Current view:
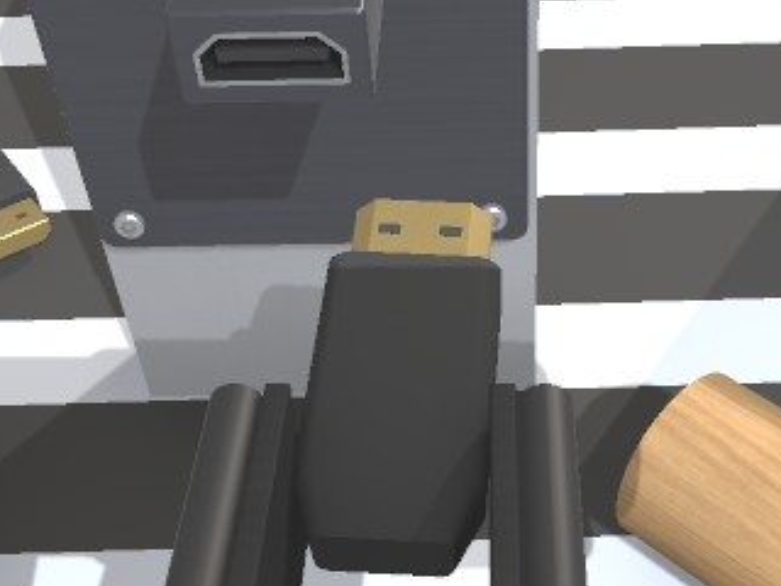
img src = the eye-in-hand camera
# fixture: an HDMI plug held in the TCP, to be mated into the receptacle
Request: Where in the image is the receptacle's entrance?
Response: (270, 59)
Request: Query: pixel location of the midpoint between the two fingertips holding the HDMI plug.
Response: (395, 457)
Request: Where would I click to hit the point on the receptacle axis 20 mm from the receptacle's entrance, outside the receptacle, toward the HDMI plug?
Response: (246, 181)
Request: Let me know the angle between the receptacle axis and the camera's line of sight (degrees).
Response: 33°
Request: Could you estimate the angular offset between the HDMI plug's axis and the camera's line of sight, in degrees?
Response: 46°
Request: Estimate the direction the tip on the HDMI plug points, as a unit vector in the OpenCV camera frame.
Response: [0.06, -0.83, 0.55]
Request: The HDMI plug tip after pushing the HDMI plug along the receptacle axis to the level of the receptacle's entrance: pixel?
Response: (427, 169)
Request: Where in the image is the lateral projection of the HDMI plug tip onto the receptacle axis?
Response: (262, 103)
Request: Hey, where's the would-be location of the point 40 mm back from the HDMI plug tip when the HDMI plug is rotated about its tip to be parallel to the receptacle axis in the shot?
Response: (411, 516)
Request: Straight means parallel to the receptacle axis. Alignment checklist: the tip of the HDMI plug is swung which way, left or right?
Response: right
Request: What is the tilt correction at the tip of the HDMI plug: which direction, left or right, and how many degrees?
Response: Left, 2°
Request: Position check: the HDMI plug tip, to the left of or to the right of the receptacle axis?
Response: right
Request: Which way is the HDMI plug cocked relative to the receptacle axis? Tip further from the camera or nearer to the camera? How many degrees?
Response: nearer, 8°
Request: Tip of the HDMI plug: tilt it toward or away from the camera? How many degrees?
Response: Away, 8°
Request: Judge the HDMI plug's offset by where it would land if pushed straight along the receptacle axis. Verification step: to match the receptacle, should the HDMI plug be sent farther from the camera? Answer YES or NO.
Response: NO
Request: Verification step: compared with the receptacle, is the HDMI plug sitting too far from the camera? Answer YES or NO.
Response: YES
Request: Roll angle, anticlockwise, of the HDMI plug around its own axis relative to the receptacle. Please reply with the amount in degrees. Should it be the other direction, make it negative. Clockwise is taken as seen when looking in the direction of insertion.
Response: -1
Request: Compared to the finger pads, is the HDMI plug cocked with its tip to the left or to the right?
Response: right
